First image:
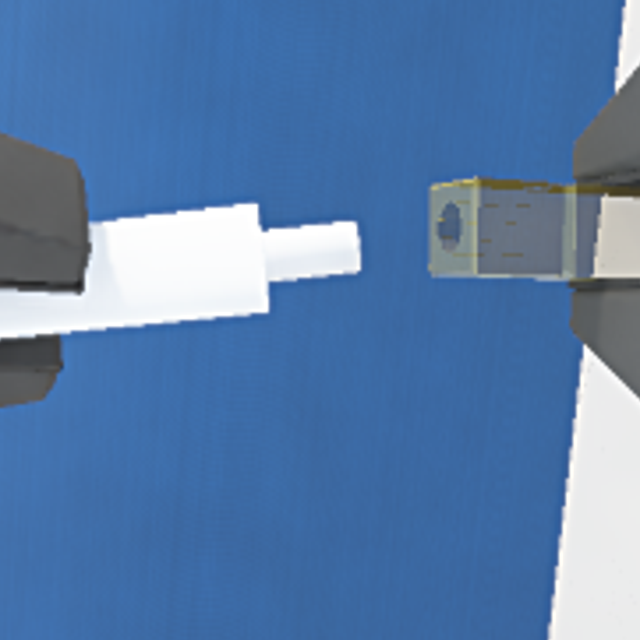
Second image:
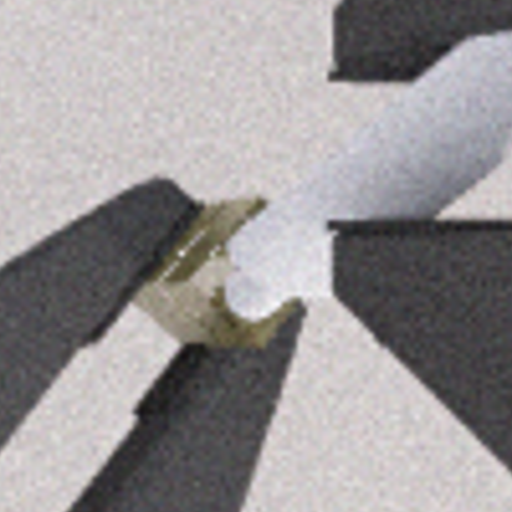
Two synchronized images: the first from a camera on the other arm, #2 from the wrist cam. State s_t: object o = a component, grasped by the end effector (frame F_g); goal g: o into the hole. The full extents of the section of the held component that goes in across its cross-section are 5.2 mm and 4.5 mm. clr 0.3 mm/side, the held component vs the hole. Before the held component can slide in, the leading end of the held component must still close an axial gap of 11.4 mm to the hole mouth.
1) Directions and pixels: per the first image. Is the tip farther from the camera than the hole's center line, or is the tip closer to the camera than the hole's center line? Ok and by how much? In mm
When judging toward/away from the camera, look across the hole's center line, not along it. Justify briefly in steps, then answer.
The first image: tip at (356, 246), hole at (450, 228)
The second image: tip at (249, 294), hole at (262, 271)
Let g be the gap along the axis, d the offset away from the first image's camera, and s the offset downward in the first image
s ≈ 2.1 mm
In the first image it looks 8.3 mm out along the axis: 0.91 g + 0.42 d = 8.3
In the second image it looks 1.9 mm across the axis (down is positive): -0.69 d - 0.72 s = 1.9
Solving: g = 11.4 mm, d = -4.9 mm
Final answer: closer, 4.9 mm

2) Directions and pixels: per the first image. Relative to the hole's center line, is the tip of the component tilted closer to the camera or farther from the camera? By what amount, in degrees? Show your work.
If it were straight, the component would be seen about 69° from end-on
It's seen about 84° from end-on
Its back end leans 84 - 69 = 15° farther from the camera, so its tip points closer to the camera
Final answer: closer, 15°

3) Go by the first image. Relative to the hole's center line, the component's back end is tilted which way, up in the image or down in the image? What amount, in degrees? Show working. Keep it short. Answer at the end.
Tip at (356, 246)
20 mm back along its center line: (130, 271)
If it were straight, that would be at (133, 238)
The difference has a component of 35.2 px down in the image
At about 11.62 px/mm, that's 35.2 / 11.62 = 3.0 mm
Its back end leans asin(3.0 / 20) = 9° that way, so its tip points up in the image
Final answer: down, 9°

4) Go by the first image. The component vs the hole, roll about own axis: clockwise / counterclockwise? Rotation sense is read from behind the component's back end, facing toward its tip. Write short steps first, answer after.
Across its tip, its midline runs from (353, 225) to (360, 269)
Matched to the hole, that would run from (354, 222) to (359, 271)
So it's rolled about 25° counterclockwise
Final answer: counterclockwise

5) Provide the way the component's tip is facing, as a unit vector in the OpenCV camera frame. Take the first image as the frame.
[0.98, -0.12, 0.15]

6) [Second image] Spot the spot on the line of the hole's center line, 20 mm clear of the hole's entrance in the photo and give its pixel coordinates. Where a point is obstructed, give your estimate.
(341, 268)

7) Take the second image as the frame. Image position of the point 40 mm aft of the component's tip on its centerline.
(471, 113)

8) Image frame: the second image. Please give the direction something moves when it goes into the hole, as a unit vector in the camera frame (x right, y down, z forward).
[-0.27, 0.04, 0.96]

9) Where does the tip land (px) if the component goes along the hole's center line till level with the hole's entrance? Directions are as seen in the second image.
(209, 294)

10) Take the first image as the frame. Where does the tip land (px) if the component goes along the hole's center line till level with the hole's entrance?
(471, 251)

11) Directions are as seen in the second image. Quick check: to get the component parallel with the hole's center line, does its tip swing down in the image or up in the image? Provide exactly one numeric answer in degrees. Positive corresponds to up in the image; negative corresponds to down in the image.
17

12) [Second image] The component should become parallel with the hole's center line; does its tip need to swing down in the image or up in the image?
up

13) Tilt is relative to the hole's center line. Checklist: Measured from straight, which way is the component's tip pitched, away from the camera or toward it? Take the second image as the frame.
The tip is pitched 5° toward the camera.
